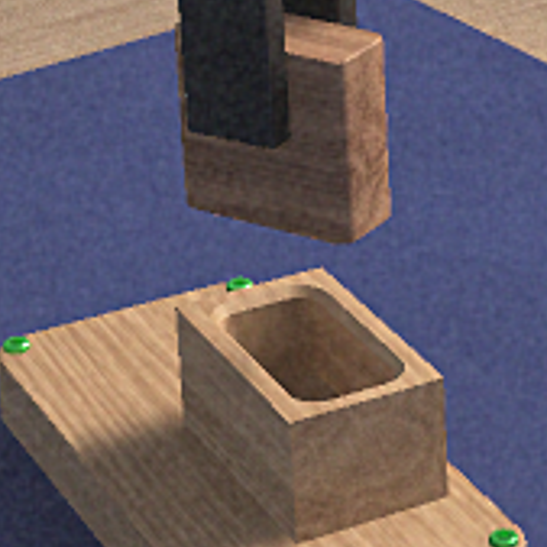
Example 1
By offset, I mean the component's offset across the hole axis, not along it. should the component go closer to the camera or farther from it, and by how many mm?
closer to the camera, 6.0 mm
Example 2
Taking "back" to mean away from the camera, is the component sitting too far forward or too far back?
too far back
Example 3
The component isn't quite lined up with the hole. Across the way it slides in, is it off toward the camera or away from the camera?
away
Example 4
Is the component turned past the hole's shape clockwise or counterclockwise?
counterclockwise
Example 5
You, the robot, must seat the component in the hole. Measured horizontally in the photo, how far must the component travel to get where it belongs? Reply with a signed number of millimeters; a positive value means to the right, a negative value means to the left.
+2.2 mm
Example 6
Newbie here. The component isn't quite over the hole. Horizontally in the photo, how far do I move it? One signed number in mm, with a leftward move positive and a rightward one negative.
-2.2 mm
